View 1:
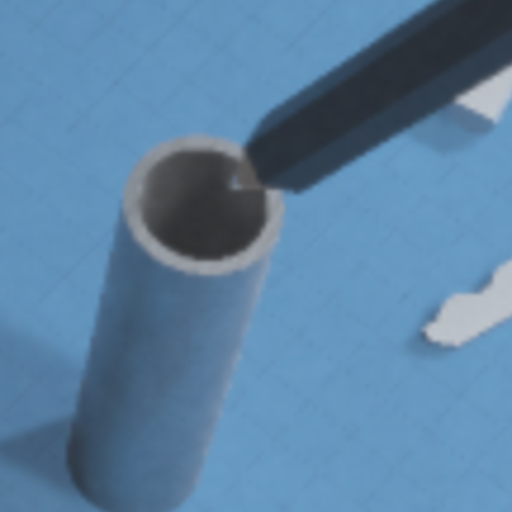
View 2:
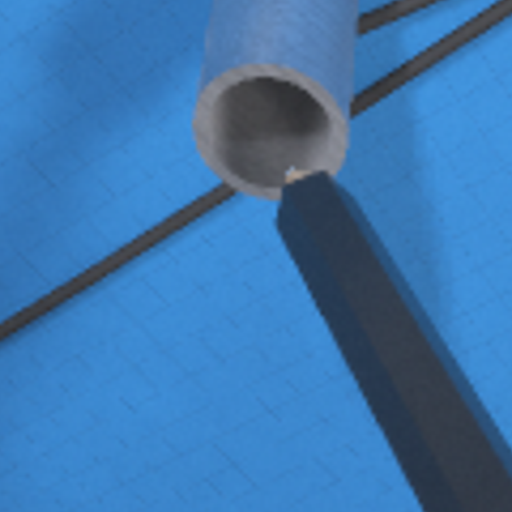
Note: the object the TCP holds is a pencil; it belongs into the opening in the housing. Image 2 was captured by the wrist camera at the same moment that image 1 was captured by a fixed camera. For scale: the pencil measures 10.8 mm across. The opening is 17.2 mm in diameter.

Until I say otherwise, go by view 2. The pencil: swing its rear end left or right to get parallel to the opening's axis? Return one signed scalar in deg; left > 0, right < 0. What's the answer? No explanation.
14

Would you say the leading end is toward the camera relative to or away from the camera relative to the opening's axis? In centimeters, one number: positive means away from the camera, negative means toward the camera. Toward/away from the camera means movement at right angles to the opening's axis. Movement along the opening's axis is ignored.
-0.20

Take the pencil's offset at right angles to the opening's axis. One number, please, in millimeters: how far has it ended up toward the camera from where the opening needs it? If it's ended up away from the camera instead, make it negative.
+2.0 mm

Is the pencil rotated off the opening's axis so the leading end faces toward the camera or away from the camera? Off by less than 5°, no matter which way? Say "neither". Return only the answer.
away

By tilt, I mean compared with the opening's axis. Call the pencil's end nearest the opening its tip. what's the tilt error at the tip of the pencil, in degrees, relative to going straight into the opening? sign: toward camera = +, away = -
-17°
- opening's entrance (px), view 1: (203, 204)
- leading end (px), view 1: (234, 185)
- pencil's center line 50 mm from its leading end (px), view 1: (434, 57)
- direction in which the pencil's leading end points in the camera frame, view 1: [-0.33, 0.22, 0.92]
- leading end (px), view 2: (292, 173)
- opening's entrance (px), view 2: (270, 134)
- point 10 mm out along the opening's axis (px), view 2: (265, 178)
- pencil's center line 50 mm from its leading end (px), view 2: (386, 338)
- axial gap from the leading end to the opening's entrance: 1.06 cm
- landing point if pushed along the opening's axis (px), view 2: (297, 126)
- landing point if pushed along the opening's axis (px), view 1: (222, 226)
